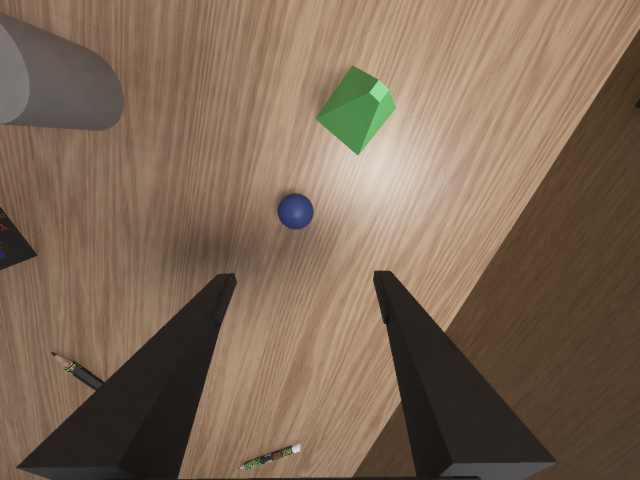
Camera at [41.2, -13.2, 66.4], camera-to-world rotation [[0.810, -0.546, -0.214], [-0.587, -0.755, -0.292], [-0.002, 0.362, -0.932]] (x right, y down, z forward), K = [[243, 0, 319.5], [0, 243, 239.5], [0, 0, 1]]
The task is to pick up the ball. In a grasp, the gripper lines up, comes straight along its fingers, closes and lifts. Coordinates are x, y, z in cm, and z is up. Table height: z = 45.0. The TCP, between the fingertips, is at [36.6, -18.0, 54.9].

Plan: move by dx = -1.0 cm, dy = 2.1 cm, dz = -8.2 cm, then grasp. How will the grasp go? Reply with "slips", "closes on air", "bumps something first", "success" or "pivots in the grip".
success

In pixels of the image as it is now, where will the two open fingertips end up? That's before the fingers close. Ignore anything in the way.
[241, 215] and [329, 214]

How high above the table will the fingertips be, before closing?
1.6 cm
